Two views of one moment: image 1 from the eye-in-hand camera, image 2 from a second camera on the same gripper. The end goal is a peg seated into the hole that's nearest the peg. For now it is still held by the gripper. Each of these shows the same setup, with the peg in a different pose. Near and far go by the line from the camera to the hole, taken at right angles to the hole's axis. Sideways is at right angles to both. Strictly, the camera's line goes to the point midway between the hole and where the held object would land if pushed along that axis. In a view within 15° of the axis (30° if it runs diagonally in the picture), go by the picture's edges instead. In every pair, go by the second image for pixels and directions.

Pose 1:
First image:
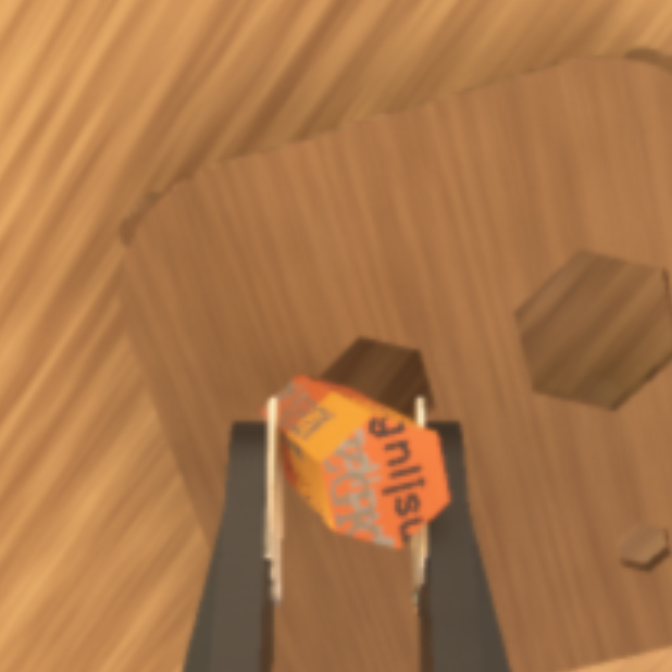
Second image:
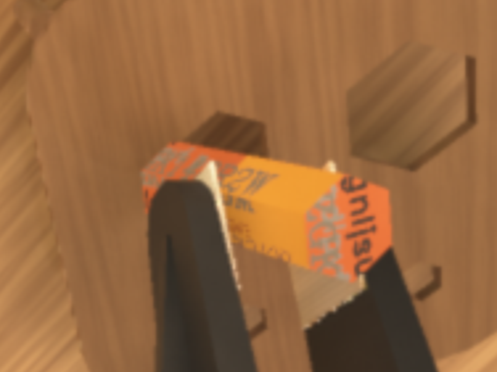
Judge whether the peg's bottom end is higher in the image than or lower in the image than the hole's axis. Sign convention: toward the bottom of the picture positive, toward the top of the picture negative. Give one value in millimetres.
2.9
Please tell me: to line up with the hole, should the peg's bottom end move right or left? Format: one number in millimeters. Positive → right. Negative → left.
8.6
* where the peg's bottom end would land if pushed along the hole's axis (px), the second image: [168, 173]

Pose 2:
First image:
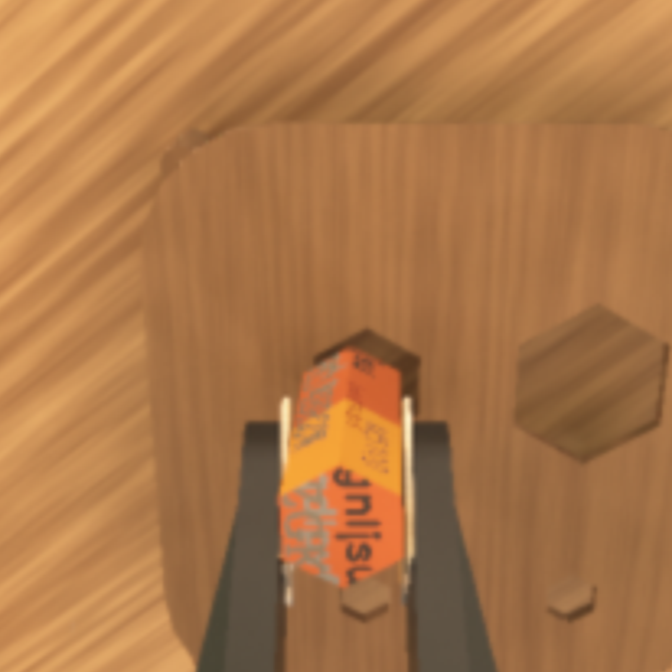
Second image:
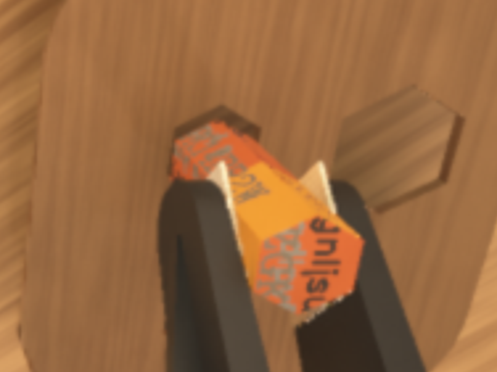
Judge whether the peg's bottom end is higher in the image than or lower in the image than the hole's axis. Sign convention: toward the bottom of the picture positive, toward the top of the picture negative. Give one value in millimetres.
0.1
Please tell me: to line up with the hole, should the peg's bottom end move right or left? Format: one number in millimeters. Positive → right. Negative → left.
1.8
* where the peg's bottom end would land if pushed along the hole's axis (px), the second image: [202, 152]

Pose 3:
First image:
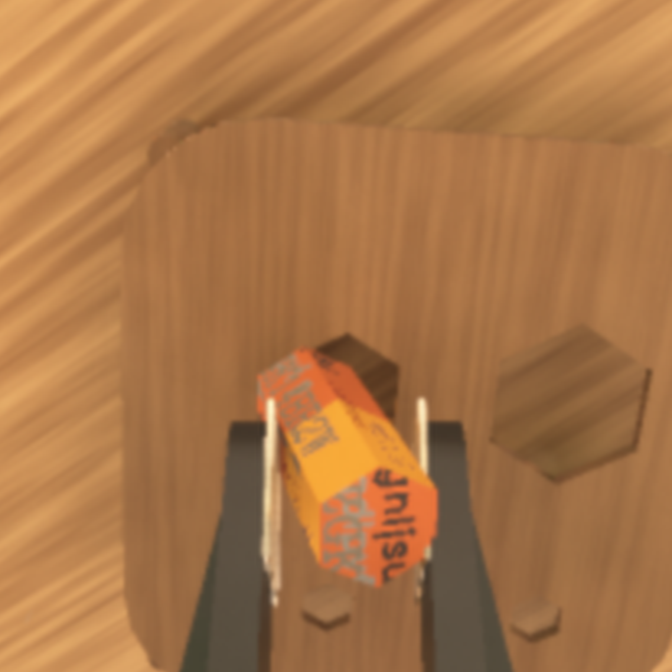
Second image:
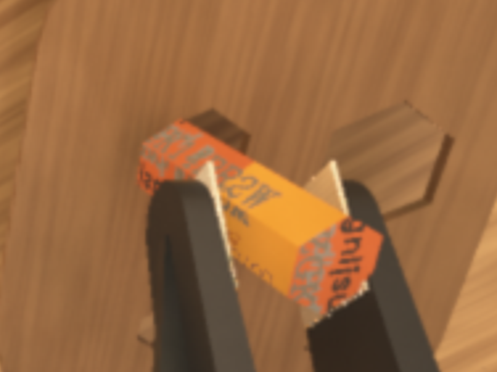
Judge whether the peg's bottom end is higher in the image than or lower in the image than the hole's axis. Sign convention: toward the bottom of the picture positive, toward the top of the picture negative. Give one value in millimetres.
0.0
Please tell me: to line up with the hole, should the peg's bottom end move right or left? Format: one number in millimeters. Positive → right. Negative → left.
5.0
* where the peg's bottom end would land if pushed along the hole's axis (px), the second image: [170, 156]

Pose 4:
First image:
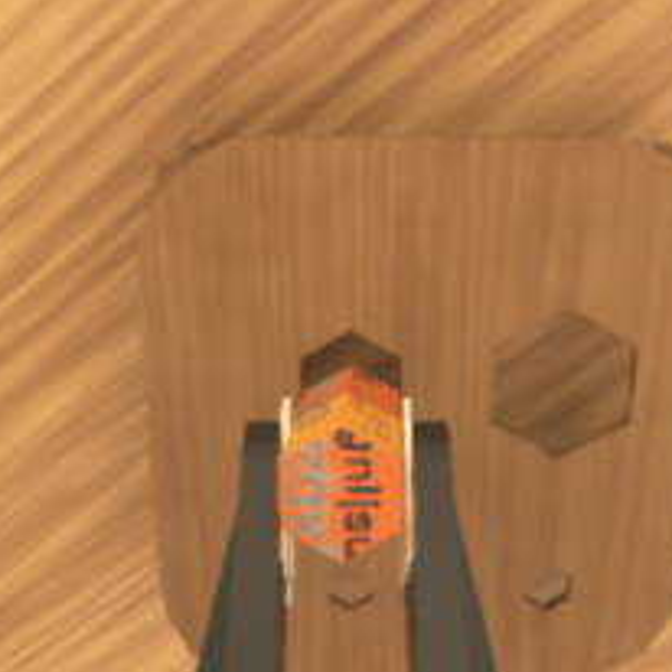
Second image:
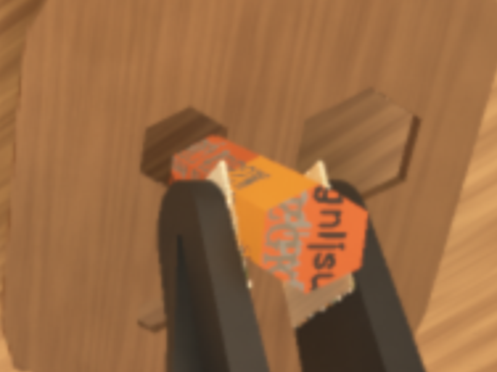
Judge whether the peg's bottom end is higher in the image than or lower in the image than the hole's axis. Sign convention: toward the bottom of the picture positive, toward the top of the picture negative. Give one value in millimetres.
0.0
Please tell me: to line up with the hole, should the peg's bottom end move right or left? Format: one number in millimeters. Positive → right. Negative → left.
-0.1
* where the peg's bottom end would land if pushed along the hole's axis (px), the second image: [183, 150]

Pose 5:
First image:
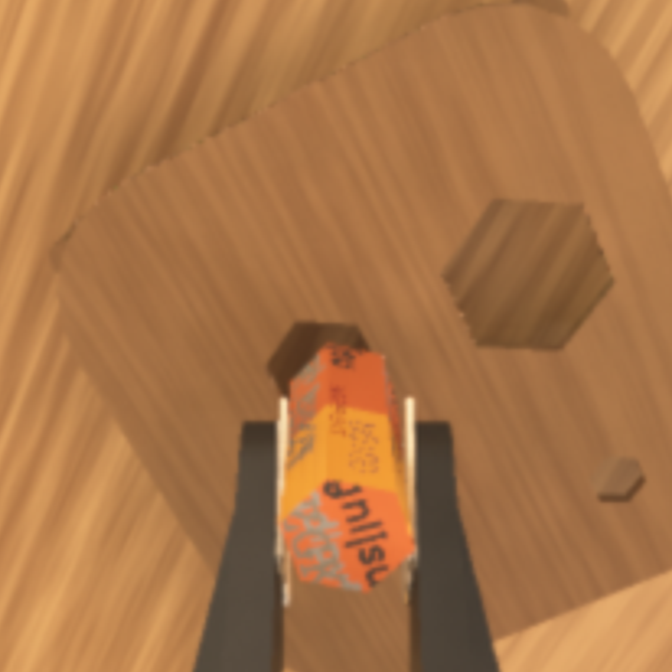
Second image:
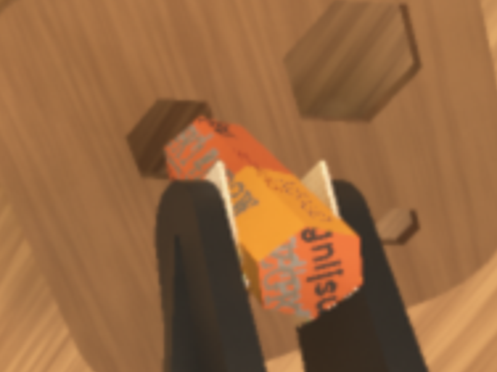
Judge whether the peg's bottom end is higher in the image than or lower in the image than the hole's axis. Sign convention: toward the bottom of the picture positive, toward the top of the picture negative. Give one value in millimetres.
0.1
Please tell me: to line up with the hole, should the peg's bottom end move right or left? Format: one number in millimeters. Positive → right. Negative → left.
-2.8
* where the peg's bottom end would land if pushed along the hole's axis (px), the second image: [190, 140]

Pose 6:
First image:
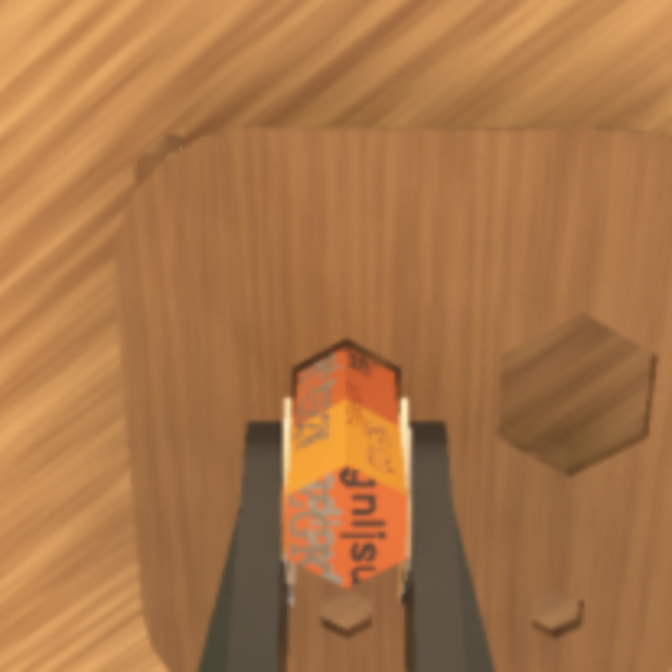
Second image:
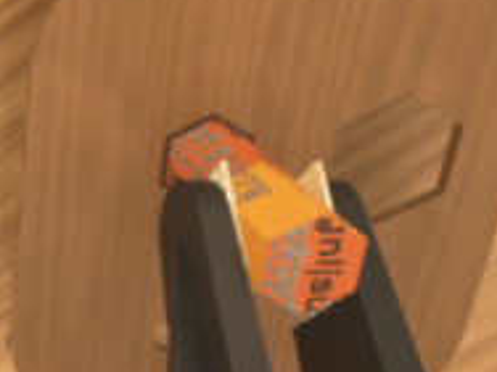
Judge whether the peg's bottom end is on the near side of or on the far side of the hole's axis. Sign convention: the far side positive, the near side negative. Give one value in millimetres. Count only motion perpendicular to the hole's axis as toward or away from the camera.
0.0
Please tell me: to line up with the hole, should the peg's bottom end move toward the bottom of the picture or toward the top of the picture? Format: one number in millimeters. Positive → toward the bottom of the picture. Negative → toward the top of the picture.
0.0
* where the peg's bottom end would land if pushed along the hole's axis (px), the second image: [206, 160]
